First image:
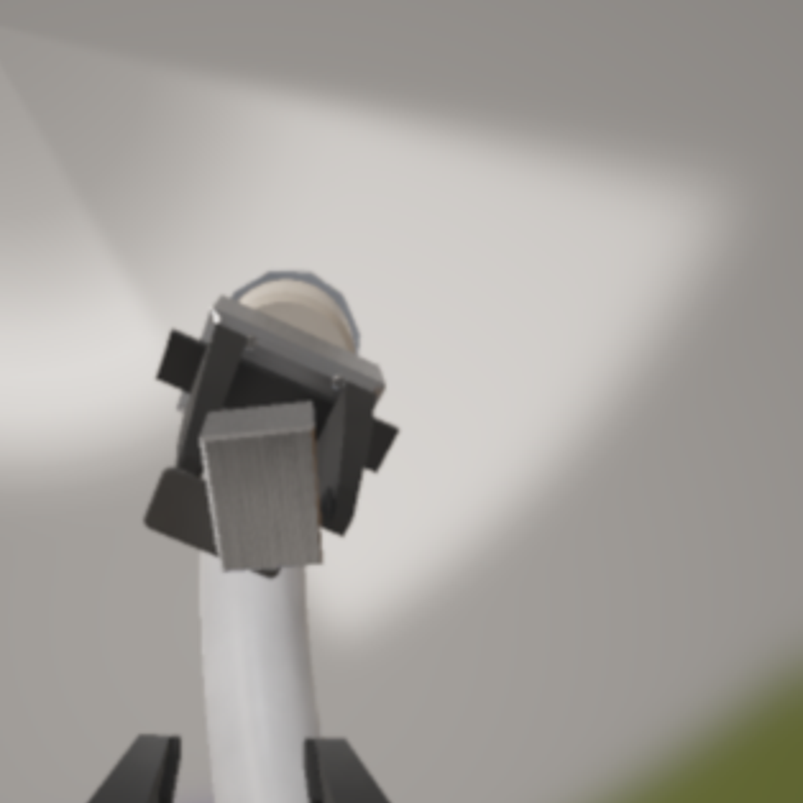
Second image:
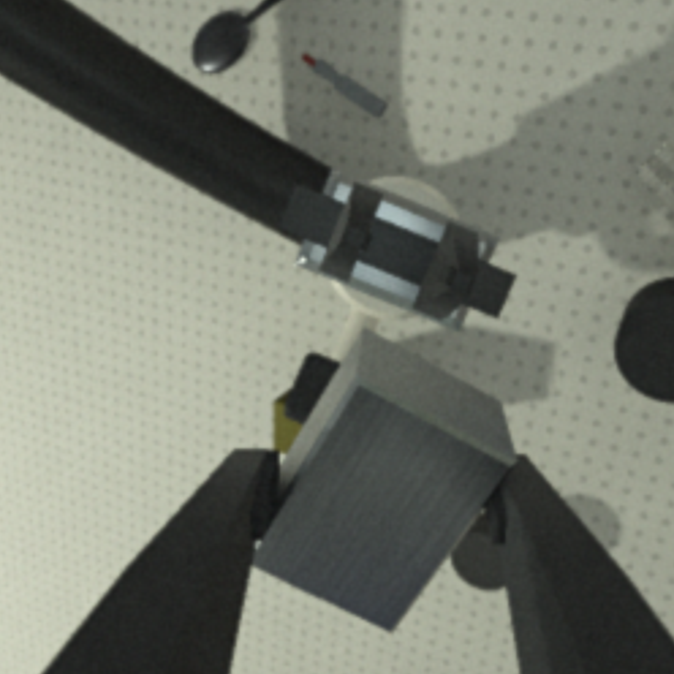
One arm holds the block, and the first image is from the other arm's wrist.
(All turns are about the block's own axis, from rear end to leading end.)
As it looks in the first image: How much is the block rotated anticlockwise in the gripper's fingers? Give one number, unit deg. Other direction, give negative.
29
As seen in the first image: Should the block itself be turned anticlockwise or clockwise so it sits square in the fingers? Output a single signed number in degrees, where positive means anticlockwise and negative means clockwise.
-29
